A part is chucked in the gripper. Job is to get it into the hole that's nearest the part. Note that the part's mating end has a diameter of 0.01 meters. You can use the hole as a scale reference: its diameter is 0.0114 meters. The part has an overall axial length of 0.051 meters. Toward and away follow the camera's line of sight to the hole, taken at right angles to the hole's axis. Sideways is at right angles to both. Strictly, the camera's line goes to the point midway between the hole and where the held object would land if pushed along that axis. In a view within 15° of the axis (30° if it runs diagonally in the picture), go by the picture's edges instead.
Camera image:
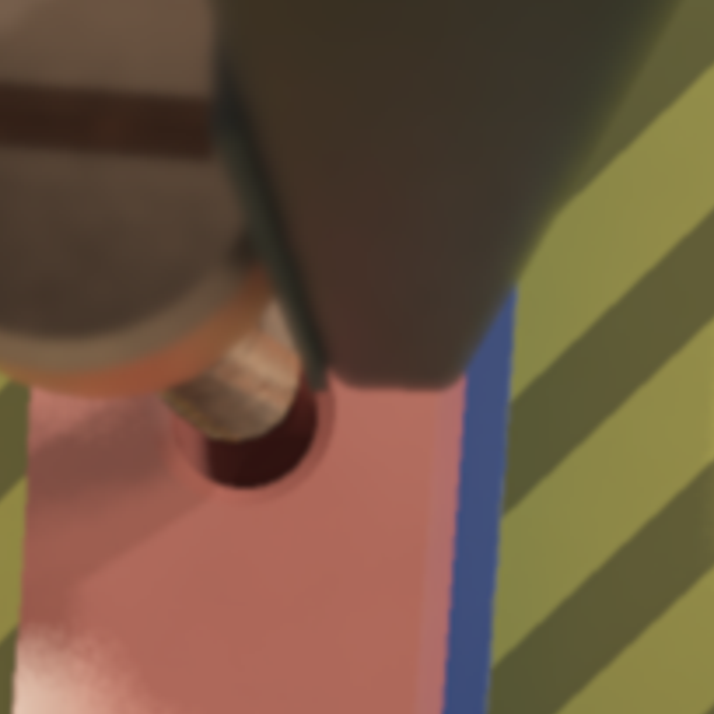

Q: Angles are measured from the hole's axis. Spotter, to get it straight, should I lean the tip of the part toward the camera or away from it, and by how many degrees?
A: Toward the camera, 5°

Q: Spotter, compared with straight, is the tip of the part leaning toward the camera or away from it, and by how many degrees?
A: Away from the camera, 5°

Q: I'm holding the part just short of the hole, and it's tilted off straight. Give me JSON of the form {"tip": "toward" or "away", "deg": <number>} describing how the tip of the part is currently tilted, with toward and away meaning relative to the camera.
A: {"tip": "away", "deg": 5}

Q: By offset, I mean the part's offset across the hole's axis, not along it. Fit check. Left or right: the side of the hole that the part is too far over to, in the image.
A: Right
